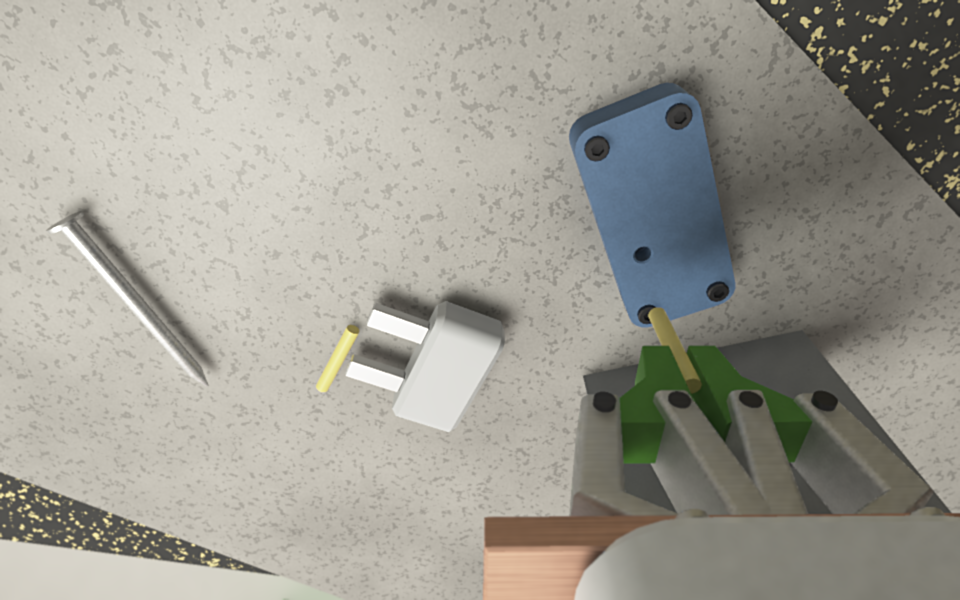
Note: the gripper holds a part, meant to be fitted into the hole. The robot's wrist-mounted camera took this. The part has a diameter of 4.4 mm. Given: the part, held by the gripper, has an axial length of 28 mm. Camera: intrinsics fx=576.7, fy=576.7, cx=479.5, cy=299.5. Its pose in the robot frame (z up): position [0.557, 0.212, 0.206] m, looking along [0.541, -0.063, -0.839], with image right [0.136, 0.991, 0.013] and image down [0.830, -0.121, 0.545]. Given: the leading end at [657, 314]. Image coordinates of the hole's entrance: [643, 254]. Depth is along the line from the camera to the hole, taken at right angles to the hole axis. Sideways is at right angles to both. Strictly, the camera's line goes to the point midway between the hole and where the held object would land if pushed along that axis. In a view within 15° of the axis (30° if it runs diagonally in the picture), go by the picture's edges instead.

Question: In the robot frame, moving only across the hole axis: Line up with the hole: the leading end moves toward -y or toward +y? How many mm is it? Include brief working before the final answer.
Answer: Move to the right ≈ 3.7 mm, along [-0.38, 0.92, 0.00]
Move away from the viewer ≈ -6.5 mm, along [0.92, 0.38, 0.00]
y: 3.7 × 0.92 + -6.5 × 0.38 = 0.9 mm
Final answer: 0.9 mm +y
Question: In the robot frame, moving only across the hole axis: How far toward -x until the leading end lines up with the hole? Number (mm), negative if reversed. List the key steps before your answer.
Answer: Move to the right ≈ 3.7 mm, along [-0.38, 0.92, 0.00]
Move away from the viewer ≈ -6.5 mm, along [0.92, 0.38, 0.00]
x: 3.7 × -0.38 + -6.5 × 0.92 = -7.4 mm
Final answer: 7.4
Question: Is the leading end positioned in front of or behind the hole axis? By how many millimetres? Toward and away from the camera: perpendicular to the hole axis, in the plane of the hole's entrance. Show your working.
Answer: Leading end at [657, 314], hole at [643, 254]
Gap along the axis ≈ 18.9 mm
Pushed straight in, it lands at [639, 277]
Its miss has a component of 18.9 px away from the viewer
Scale that way ≈ 2.92 px/mm
Offset = 18.9 / 2.92 = 6.5 mm
Final answer: 6.5 mm behind
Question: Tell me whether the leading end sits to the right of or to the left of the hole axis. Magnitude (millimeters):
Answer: 3.7 mm left
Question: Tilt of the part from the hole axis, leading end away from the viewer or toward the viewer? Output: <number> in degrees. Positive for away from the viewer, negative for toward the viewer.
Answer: 0
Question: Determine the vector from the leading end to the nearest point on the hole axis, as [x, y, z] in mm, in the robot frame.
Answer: [-7.4, 0.9, 0.0]
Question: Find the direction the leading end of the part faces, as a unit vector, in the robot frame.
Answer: [0.00, 0.00, -1.00]
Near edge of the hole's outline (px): [640, 248]
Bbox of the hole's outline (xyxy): [634, 247, 651, 262]
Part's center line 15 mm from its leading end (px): [673, 349]
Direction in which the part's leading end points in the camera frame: [-0.01, -0.54, 0.84]
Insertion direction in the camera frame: [-0.01, -0.54, 0.84]
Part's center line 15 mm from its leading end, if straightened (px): [673, 349]
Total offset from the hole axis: 7.5 mm
